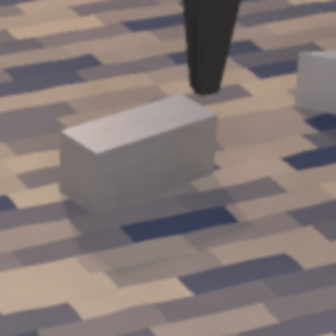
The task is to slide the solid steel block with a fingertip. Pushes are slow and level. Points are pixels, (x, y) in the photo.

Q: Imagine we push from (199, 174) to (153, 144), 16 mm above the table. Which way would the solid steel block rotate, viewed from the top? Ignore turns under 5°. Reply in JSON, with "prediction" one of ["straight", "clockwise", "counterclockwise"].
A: {"prediction": "counterclockwise"}
